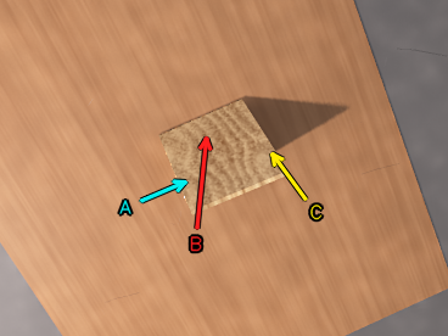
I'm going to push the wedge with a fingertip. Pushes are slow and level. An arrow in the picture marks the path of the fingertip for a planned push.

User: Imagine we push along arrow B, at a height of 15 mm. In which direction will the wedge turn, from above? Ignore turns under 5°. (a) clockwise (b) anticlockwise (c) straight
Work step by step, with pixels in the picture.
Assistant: The push goes from [197, 227] to [206, 138].
In the picture, it goes mostly up.
The center of mass is at [219, 160].
The push's line passes left of the center of mass.
Pushing up, left of the center of mass, turns it clockwise.
Answer: a
